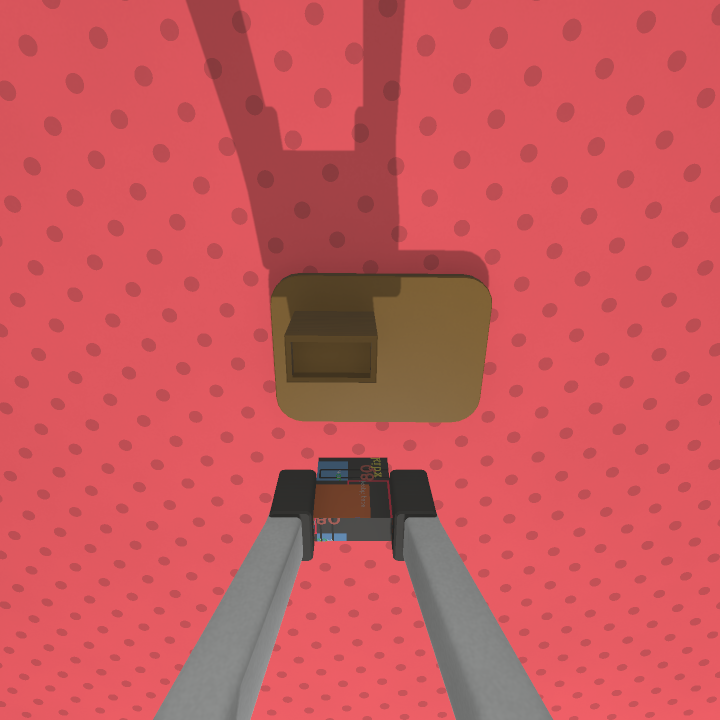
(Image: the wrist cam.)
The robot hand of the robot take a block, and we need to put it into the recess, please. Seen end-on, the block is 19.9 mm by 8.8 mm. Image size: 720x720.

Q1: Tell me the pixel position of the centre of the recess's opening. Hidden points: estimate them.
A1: x=331, y=360
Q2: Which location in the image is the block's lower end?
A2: x=352, y=468
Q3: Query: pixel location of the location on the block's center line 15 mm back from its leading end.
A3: x=353, y=508
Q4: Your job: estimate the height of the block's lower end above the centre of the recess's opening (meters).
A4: 0.002
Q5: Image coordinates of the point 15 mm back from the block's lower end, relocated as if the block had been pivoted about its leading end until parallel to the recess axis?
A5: x=352, y=502
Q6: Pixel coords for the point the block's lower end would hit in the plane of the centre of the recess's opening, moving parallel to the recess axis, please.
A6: x=352, y=464
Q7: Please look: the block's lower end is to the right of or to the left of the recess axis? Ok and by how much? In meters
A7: 0.007 m right
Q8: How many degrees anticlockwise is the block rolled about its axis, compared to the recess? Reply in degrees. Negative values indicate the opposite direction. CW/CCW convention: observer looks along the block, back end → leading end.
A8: 0
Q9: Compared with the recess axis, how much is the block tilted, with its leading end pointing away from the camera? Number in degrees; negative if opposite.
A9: -7
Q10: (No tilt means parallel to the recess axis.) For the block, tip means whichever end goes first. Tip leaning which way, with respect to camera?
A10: Toward the camera.
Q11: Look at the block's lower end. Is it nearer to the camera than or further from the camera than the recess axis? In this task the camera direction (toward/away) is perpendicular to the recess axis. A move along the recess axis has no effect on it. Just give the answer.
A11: further
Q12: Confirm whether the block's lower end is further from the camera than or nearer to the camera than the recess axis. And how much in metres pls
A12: 0.034 m further
